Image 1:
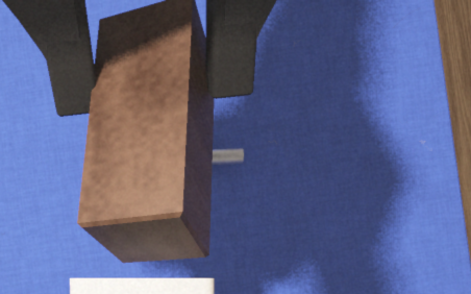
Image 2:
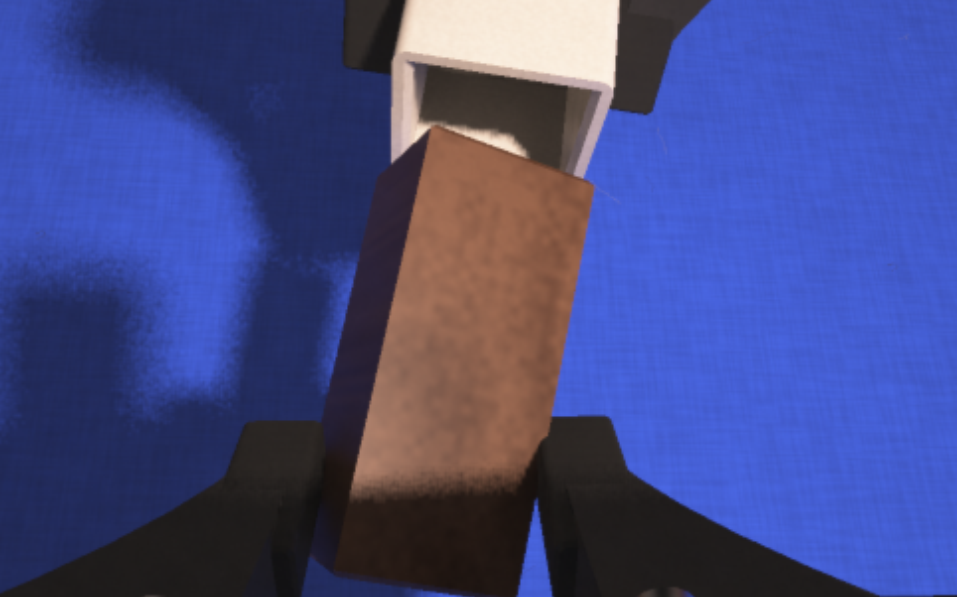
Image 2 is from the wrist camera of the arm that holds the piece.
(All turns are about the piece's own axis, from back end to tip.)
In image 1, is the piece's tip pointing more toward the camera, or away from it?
Toward
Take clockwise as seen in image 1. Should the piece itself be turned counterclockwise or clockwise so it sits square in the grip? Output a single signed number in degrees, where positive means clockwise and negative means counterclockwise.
21.7
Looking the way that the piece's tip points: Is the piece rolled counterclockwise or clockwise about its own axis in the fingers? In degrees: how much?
21.7 deg clockwise
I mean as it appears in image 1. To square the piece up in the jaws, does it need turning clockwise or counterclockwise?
Clockwise
